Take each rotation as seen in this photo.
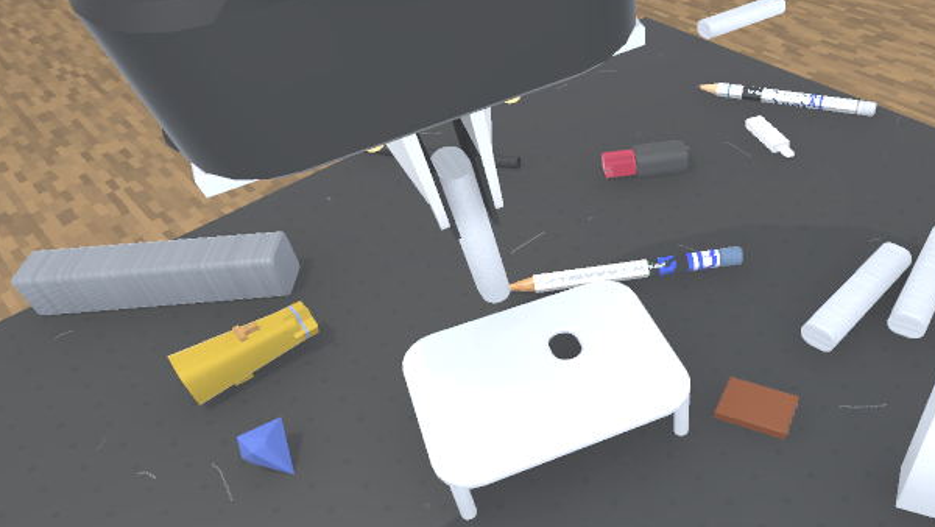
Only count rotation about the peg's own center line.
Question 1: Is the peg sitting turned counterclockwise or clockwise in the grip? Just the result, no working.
Counterclockwise
